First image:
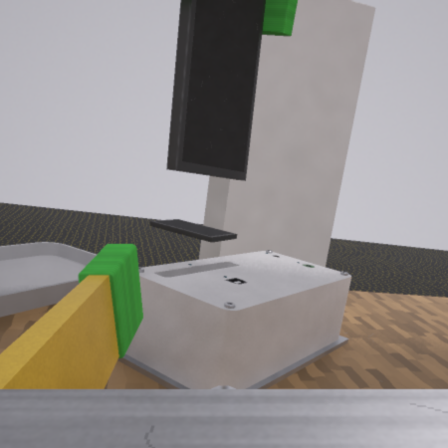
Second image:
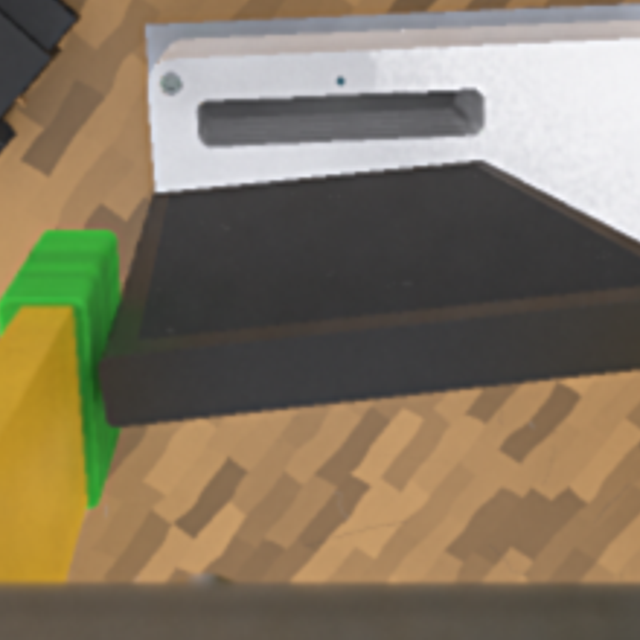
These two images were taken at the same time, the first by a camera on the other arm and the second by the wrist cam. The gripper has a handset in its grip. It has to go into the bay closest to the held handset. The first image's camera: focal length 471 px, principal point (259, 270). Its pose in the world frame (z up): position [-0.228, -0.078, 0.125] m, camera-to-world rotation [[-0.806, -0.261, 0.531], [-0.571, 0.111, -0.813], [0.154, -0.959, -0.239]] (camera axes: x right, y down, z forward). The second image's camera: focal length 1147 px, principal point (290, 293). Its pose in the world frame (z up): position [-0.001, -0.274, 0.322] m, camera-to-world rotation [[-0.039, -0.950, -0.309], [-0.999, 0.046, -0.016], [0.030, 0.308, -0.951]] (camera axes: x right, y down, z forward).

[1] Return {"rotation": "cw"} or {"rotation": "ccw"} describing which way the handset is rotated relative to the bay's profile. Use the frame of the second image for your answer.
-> {"rotation": "ccw"}

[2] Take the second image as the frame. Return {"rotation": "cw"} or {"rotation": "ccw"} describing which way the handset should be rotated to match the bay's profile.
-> {"rotation": "cw"}
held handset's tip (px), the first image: (209, 175)
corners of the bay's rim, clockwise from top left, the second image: (196, 101), (485, 88), (484, 135), (199, 147)
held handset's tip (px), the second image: (321, 195)

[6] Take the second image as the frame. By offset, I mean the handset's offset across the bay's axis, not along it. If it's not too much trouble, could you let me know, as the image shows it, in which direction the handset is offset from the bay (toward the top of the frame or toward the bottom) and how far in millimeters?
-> Toward the bottom of the frame, 5.4 mm

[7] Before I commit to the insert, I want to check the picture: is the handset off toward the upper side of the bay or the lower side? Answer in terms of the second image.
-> It's off toward the lower side in the picture.
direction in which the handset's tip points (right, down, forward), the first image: [-0.12, 0.98, 0.16]
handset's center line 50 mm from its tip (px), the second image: (353, 245)

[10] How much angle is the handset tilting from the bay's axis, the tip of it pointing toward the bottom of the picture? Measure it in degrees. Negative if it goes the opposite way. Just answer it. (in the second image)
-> 4

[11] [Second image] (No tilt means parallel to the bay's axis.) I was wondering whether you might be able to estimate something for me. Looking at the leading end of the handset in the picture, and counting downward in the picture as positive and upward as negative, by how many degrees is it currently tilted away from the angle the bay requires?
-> +4°
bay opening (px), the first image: (200, 268)
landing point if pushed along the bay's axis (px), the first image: (197, 272)
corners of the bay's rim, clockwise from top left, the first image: (152, 272), (228, 260), (241, 265), (166, 277)
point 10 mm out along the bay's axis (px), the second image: (344, 125)
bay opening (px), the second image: (341, 118)
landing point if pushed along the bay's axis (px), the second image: (308, 141)

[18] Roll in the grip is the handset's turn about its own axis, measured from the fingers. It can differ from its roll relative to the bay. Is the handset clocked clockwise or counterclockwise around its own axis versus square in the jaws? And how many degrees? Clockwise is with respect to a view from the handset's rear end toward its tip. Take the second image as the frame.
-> counterclockwise, 5°

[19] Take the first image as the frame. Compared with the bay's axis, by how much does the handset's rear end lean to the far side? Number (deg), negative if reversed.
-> 5

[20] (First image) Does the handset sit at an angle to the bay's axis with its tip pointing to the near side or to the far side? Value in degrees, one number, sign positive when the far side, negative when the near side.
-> -5

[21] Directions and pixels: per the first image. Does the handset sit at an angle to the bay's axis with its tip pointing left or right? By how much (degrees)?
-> right, 2°

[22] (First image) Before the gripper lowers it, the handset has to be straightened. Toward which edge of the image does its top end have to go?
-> Right
